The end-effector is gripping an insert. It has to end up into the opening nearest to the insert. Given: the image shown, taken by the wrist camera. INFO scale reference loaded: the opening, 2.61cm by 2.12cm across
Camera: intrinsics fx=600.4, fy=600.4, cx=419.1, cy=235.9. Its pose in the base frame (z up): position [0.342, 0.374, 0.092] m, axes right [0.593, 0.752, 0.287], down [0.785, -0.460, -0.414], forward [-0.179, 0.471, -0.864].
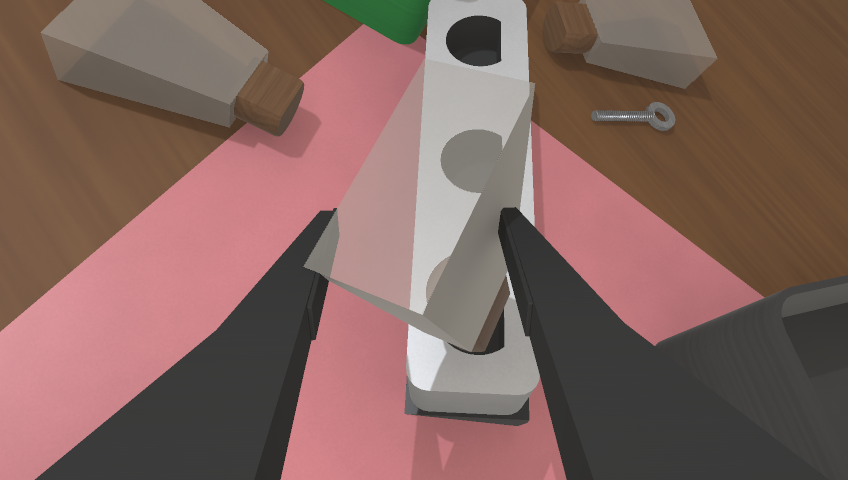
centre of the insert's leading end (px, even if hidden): (477, 315)
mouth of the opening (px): (477, 312)
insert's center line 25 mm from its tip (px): (465, 282)
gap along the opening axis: 4.8 mm
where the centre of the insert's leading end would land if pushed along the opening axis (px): (476, 320)
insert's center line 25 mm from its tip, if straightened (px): (484, 282)

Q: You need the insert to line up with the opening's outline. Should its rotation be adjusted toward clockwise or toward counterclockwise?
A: It should be adjusted toward counterclockwise.

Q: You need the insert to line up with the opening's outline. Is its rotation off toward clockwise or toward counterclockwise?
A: It's off toward clockwise.

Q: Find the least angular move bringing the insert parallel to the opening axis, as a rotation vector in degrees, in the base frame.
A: [-8, 8, 0]

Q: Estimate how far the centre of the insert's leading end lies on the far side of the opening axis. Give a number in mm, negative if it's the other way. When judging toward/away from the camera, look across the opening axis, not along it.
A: -2.4

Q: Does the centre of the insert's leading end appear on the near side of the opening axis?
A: yes

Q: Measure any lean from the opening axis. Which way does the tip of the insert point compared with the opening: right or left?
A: Right

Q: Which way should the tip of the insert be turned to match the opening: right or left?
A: Left

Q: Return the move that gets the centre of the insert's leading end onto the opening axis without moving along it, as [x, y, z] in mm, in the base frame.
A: [-1.7, 1.7, 0.0]
